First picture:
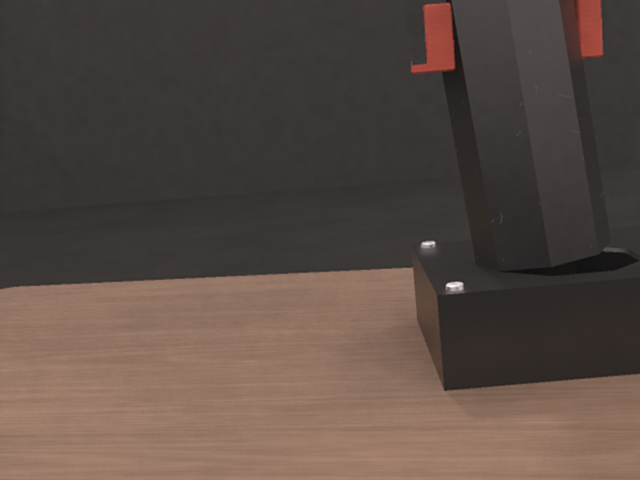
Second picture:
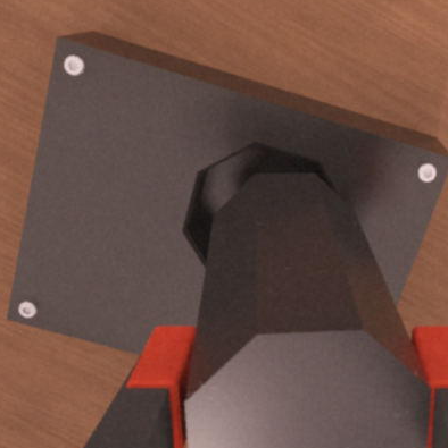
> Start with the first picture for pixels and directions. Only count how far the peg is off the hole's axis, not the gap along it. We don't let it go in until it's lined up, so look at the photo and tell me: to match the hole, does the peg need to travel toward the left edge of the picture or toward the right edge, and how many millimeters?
Toward the right edge, 6 mm
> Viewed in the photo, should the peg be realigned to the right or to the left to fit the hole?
Right
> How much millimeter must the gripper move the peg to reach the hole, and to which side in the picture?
6 mm to the right
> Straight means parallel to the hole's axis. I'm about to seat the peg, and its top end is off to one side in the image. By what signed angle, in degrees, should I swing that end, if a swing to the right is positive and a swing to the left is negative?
6°
